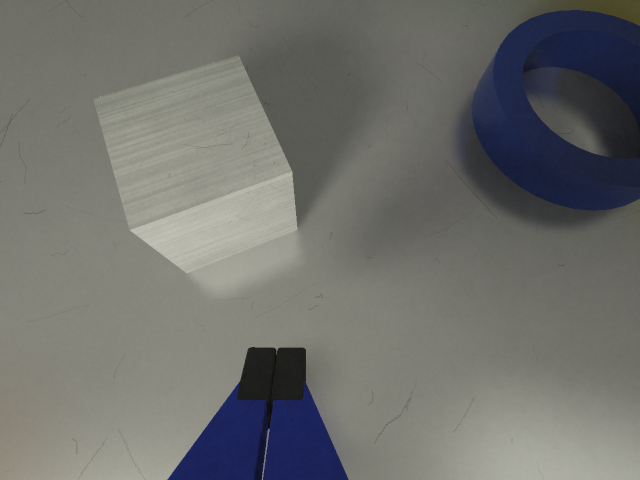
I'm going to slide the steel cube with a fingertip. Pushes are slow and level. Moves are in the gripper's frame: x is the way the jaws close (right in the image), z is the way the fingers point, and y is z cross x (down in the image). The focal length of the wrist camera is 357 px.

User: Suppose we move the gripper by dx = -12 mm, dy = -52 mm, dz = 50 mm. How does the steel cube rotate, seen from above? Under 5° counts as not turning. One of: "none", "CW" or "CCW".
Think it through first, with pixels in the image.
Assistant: The push goes from [277, 360] to [252, 156].
In the image, it goes mostly up.
The center of mass is at [210, 174]. Projected to the push's height, it's at [201, 156].
The push's line passes right of the center of mass.
Pushing up, right of the center of mass, turns it counterclockwise.
Answer: CCW
